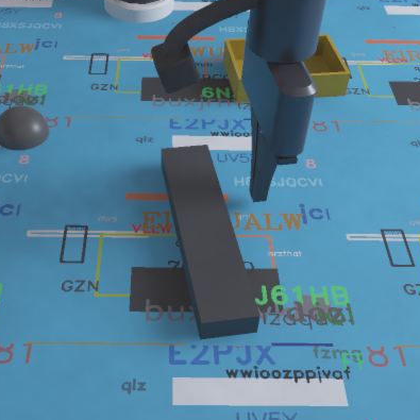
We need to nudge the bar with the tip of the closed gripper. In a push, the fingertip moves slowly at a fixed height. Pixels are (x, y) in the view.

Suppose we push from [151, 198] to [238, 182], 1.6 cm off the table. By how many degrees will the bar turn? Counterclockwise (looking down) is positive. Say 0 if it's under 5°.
-35
